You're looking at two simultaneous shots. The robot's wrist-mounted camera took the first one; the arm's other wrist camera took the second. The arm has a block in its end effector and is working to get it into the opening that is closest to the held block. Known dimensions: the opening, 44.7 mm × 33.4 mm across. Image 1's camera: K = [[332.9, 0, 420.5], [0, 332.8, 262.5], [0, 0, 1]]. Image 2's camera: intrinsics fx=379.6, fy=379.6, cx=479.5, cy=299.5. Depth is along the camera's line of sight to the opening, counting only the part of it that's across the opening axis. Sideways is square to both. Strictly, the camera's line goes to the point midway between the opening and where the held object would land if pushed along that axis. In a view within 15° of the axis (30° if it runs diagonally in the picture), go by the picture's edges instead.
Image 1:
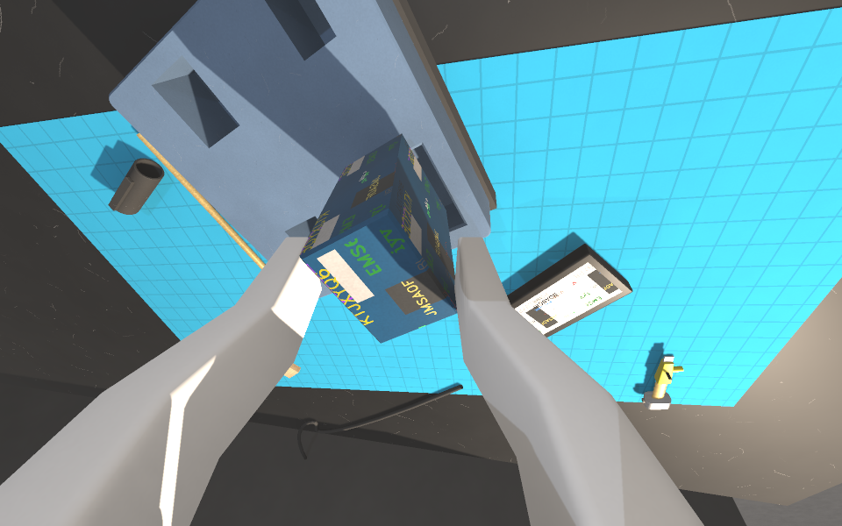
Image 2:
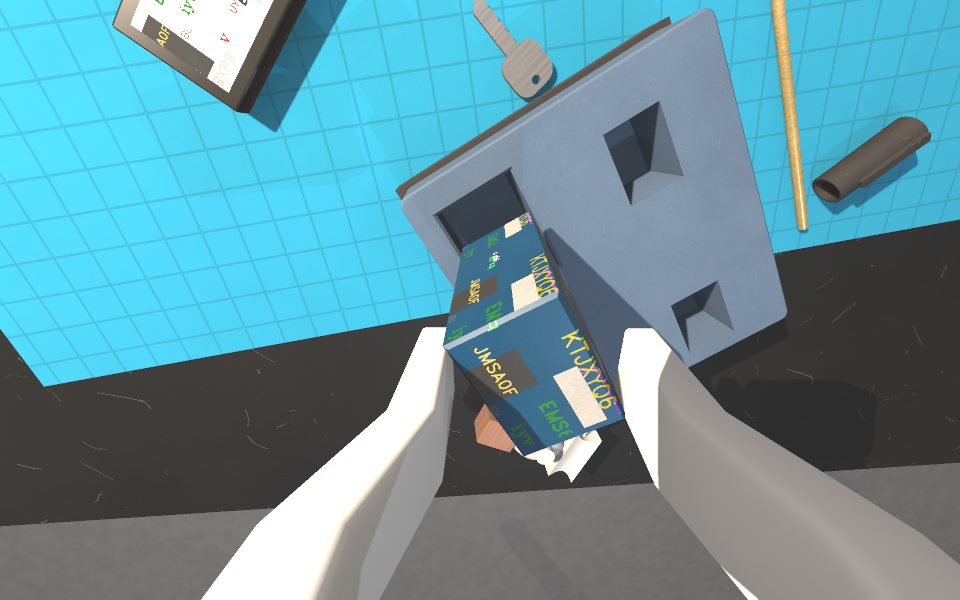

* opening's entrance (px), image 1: (414, 201)
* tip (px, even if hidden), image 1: (397, 188)
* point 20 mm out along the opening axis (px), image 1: (407, 222)
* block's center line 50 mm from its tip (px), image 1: (389, 248)
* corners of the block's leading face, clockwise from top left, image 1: (348, 167), (401, 136), (443, 208), (394, 233)
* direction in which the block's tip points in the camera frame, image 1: [0.00, -0.58, 0.81]
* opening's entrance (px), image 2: (501, 241)
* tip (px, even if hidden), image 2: (519, 271)
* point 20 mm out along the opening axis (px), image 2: (509, 255)
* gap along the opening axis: 8 mm
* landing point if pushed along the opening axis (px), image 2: (515, 265)
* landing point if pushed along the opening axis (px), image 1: (401, 180)

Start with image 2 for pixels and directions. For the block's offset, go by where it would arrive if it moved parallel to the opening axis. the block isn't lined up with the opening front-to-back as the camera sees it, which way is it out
back, away from the camera

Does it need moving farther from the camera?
No.

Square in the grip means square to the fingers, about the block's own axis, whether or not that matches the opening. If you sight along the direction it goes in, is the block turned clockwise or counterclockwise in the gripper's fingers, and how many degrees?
Counterclockwise, 29 degrees

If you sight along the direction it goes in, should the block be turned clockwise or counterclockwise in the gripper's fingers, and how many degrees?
Clockwise, 29 degrees

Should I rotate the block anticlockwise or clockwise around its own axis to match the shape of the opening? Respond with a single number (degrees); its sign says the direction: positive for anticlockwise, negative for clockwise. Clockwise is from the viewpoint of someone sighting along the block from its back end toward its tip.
0

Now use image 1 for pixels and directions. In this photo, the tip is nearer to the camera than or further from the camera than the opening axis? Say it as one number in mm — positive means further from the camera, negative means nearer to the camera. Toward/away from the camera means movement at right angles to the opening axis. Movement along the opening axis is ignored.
-8
